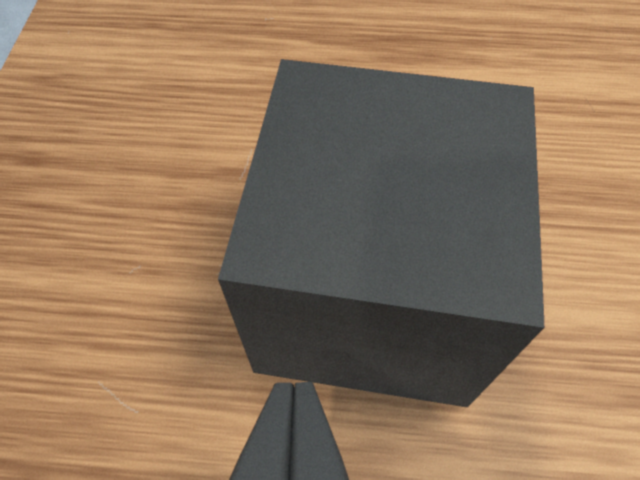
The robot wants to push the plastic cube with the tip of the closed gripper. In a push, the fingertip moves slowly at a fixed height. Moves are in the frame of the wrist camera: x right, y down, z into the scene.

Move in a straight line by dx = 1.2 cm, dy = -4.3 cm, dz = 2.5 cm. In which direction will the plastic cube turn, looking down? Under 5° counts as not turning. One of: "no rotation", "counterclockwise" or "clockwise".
clockwise
